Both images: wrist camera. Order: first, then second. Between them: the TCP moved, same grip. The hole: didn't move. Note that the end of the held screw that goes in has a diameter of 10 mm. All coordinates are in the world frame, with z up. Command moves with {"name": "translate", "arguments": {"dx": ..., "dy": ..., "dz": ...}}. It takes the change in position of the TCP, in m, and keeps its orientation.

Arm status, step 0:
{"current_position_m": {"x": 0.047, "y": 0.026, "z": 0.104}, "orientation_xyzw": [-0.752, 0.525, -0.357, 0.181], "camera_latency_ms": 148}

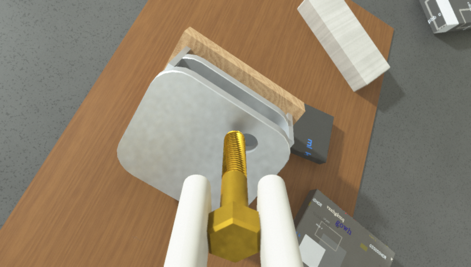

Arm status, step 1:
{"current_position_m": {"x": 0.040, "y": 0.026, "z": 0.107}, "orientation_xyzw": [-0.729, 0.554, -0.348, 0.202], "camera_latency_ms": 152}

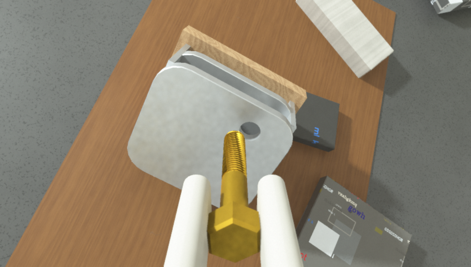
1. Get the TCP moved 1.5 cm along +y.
{"name": "translate", "arguments": {"dx": 0.000, "dy": 0.015, "dz": 0.000}}
